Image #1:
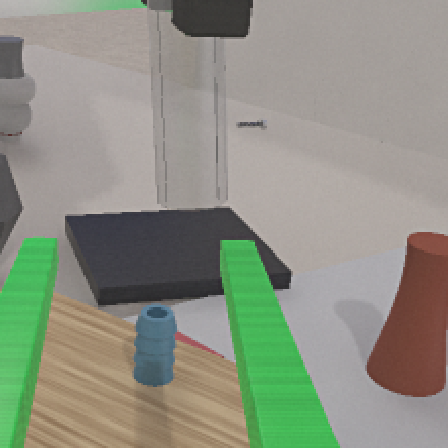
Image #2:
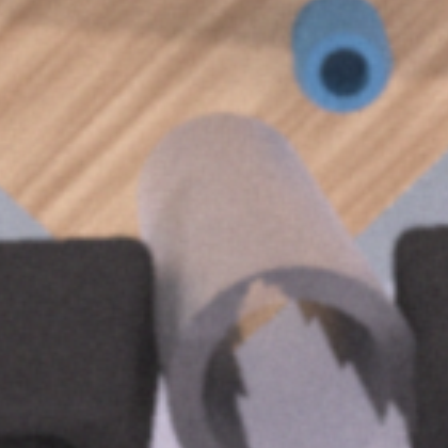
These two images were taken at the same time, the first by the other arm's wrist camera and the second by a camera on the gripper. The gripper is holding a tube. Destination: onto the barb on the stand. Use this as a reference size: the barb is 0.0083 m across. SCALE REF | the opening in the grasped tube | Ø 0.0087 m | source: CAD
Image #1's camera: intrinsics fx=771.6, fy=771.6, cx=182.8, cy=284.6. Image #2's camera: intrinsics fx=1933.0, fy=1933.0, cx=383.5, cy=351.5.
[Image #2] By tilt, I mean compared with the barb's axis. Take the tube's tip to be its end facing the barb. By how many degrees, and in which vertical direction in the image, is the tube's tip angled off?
4.9° down
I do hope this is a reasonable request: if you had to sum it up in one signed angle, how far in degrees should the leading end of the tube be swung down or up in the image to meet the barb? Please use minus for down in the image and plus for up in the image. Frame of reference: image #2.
+4.9°
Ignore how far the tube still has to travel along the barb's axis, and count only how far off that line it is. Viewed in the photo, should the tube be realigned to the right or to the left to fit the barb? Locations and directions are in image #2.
Right
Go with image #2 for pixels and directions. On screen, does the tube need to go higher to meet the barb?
Yes
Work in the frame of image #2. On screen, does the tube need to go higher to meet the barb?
Yes
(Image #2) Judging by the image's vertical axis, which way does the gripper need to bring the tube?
Up
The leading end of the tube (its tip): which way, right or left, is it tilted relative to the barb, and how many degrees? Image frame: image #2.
Left, 5.3°
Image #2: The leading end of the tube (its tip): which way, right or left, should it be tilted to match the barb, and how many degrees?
Right, 5.3°
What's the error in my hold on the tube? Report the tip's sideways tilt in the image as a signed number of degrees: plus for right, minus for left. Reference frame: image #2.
-5.3°
